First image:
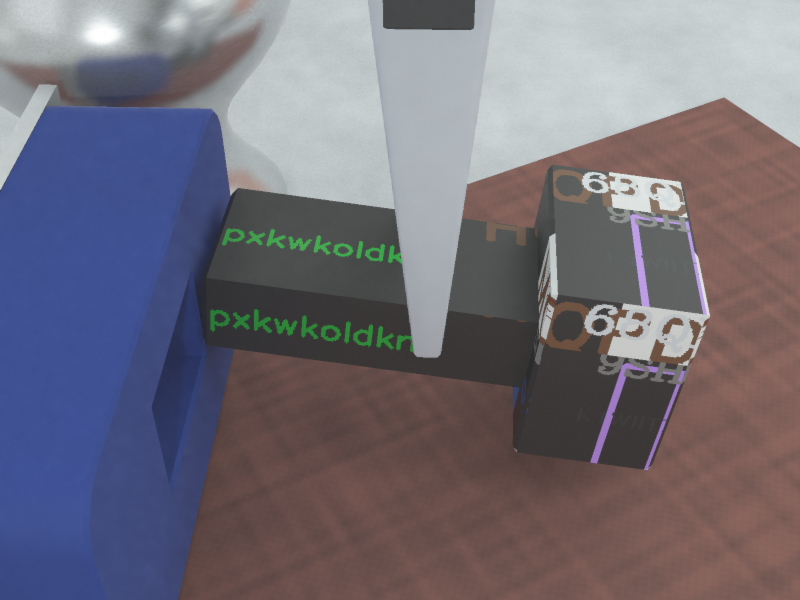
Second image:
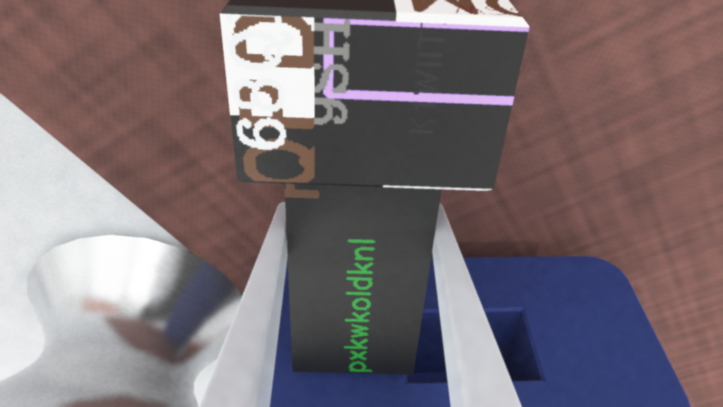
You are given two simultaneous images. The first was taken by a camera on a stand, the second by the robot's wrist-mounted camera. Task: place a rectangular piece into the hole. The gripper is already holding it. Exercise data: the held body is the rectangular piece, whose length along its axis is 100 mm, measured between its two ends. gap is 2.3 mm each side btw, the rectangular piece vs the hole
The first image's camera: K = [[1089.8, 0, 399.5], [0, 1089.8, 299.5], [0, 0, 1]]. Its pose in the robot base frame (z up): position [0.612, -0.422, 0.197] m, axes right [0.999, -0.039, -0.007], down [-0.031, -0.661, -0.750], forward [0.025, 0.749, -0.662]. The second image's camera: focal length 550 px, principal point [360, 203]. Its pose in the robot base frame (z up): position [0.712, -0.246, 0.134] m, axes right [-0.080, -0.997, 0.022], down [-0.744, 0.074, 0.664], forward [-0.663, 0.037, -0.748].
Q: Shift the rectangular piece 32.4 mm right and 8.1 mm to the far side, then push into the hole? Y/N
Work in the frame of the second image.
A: No. Tilt the rectangular piece's tail end 6.7° to the near side, pivoting on its tip. Then make that move, and guide it straight in.
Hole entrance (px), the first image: [182, 378]
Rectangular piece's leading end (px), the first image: [217, 263]
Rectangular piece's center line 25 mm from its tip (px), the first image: [330, 279]
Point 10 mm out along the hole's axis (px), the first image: [232, 380]
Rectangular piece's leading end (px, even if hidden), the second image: [353, 348]
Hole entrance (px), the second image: [468, 343]
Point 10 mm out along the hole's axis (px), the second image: [472, 322]
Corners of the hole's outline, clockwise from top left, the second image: [401, 311], [521, 309], [542, 378], [407, 381]
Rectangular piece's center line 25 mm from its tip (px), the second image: [356, 283]
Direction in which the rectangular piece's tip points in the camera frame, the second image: [-0.04, 0.82, 0.58]
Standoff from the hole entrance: 1.7 mm
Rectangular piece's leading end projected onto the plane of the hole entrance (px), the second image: [353, 351]
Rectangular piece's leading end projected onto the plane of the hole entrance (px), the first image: [209, 263]
